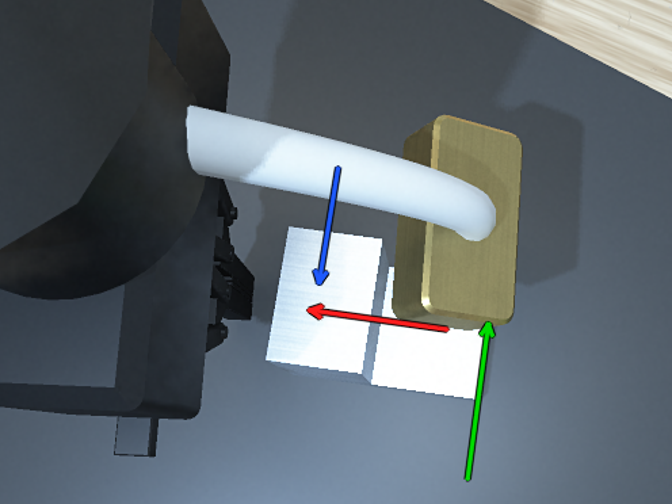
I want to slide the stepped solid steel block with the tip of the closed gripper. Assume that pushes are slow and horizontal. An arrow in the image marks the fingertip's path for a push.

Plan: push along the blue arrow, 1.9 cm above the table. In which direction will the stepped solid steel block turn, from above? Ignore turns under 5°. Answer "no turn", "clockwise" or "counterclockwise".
counterclockwise
